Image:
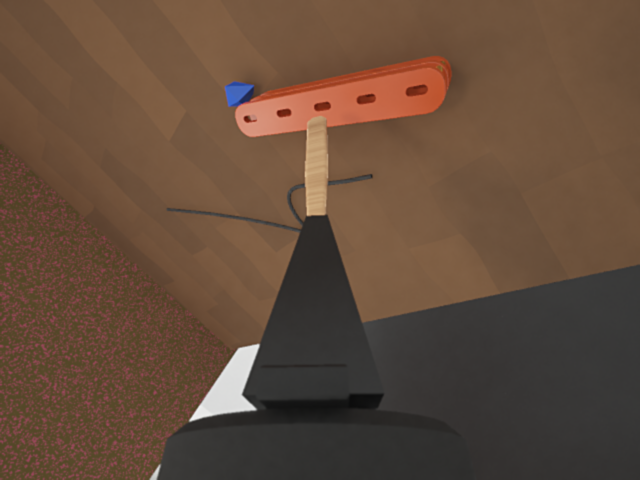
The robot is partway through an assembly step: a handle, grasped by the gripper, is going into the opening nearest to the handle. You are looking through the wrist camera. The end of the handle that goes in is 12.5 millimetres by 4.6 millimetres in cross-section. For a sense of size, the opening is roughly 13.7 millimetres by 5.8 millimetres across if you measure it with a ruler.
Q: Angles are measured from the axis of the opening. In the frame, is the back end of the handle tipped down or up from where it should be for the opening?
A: down
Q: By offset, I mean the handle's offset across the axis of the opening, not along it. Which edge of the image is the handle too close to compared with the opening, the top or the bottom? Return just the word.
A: top
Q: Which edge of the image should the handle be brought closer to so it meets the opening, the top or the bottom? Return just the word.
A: bottom
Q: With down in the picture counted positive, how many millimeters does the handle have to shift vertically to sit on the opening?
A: 2.4 mm
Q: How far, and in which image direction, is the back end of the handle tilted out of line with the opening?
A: 22° to the right
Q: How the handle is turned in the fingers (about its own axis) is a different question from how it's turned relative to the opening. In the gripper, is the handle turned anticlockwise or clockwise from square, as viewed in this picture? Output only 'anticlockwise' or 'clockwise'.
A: anticlockwise
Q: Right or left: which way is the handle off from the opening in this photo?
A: It's off to the right.
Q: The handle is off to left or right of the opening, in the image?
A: Right
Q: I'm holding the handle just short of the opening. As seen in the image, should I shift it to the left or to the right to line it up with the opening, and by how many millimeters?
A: To the left, 9.4 mm
